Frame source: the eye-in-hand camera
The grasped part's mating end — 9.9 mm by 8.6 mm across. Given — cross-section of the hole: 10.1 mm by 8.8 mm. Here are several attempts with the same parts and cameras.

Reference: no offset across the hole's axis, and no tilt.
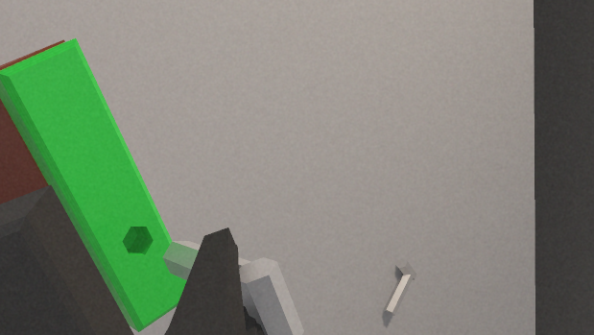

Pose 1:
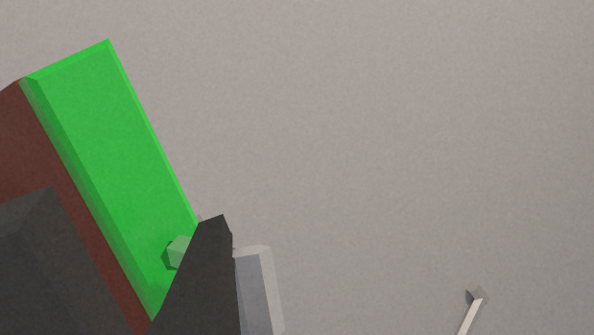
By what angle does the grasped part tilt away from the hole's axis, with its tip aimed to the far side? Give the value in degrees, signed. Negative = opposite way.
1
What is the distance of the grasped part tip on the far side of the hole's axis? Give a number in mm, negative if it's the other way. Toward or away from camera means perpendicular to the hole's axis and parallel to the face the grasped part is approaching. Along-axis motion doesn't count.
-1.6
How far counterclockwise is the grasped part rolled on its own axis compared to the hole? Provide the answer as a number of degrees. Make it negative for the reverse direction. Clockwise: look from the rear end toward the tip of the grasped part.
-15
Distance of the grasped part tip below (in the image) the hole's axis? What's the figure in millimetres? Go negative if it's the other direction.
-1.5
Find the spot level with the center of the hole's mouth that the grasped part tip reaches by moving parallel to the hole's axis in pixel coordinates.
(174, 249)
